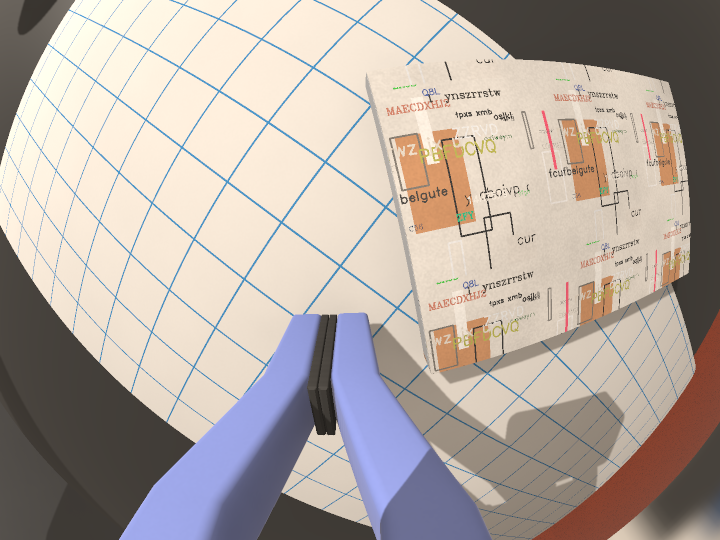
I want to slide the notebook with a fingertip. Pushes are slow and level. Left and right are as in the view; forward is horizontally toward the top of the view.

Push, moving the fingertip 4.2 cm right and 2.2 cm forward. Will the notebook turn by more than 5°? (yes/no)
no

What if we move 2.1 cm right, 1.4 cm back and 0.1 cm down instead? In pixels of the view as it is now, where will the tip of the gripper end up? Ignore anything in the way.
(396, 374)
